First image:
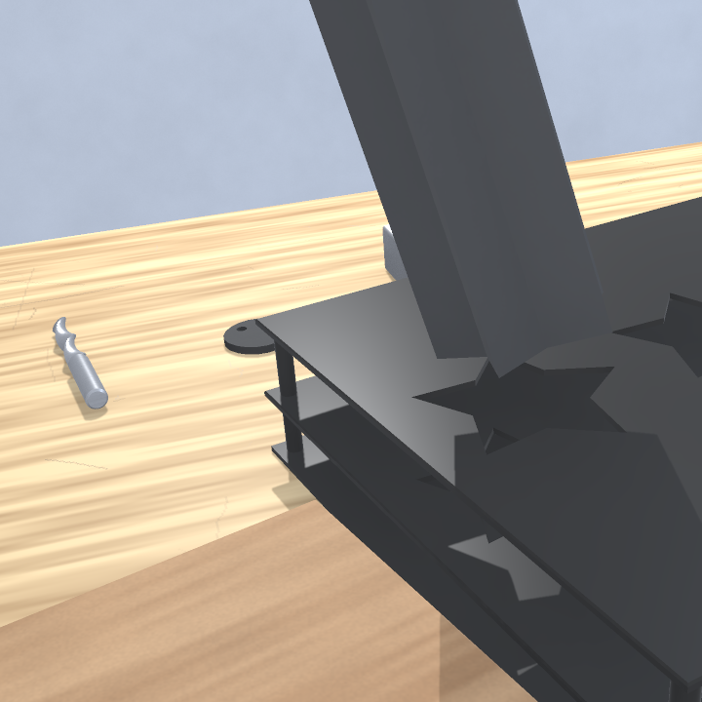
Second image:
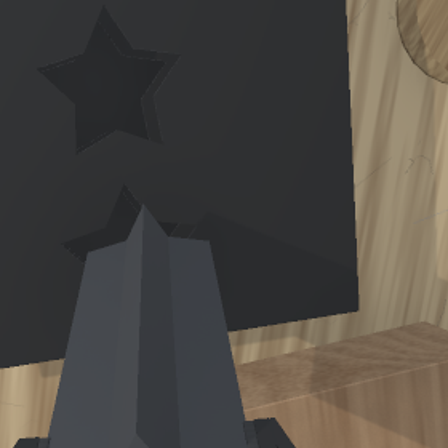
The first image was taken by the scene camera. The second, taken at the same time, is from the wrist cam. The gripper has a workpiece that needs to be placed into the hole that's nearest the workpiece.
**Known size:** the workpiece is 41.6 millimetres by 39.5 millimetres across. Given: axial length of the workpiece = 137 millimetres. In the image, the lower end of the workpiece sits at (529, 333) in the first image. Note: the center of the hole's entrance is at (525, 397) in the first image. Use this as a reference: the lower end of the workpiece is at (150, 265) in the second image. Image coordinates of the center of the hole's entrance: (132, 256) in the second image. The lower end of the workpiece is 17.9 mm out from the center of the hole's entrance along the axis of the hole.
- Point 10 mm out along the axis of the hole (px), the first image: (525, 359)
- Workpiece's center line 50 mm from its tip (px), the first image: (460, 120)
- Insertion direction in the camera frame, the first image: [0.08, 0.90, 0.44]
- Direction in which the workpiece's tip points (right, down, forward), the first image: [0.34, 0.89, 0.31]
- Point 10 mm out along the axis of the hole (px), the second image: (137, 260)
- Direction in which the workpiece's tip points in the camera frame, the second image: [0.01, -0.42, 0.91]
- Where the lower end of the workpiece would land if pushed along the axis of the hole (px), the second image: (140, 257)
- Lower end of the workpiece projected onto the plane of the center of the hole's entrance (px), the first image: (529, 403)
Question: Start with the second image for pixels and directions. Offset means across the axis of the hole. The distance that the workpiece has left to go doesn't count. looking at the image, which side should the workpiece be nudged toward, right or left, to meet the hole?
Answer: left
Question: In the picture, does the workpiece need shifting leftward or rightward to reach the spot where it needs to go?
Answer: It needs shifting leftward.
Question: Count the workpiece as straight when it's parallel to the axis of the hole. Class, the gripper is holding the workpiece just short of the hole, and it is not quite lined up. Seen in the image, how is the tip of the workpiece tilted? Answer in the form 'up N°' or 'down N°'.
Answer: up 12°
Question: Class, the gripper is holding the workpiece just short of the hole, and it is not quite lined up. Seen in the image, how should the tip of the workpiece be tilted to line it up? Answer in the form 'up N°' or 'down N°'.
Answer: down 12°
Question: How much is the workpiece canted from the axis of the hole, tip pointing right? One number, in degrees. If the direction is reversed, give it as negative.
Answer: 11
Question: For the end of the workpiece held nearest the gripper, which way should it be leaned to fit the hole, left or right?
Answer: right
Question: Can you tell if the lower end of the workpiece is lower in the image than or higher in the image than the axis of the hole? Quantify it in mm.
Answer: Lower, 0.5 mm
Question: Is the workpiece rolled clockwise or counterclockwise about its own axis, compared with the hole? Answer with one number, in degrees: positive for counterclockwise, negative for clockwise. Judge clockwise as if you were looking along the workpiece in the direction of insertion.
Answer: 1
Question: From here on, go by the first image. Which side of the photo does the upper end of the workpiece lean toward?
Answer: The left.
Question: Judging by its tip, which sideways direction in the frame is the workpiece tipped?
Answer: Right
